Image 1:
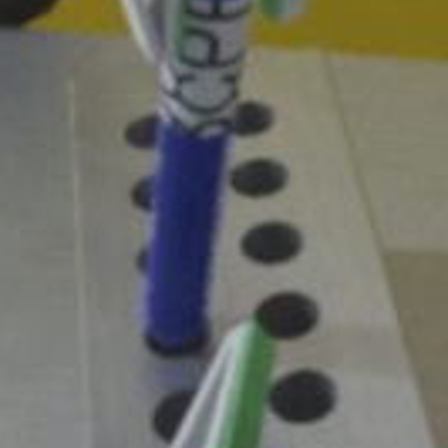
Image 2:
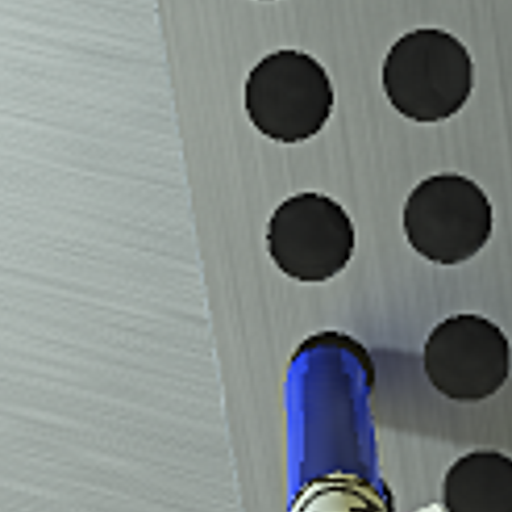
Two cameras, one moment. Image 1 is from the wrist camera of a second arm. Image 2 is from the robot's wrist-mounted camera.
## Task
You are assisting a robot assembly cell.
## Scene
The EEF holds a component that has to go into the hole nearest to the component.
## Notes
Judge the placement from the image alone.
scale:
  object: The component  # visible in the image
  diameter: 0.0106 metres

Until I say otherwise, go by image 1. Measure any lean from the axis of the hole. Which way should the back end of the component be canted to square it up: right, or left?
It should be canted left.

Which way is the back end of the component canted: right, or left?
It's canted right.

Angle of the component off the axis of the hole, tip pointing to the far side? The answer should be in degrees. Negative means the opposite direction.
8

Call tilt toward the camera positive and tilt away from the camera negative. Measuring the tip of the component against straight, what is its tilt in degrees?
-8°
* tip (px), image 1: (174, 320)
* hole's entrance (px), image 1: (178, 333)
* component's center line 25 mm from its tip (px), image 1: (186, 220)
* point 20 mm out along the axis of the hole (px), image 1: (163, 246)
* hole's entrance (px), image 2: (331, 374)
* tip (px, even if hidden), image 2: (326, 382)
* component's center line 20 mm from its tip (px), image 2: (330, 432)
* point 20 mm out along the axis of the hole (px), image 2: (304, 407)
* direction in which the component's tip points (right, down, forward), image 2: [-0.04, -0.34, 0.94]
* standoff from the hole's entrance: 3.5 mm
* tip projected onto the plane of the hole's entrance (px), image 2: (330, 377)
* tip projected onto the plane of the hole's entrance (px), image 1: (177, 334)

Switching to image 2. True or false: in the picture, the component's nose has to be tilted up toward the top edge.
False

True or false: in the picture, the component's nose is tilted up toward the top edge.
True
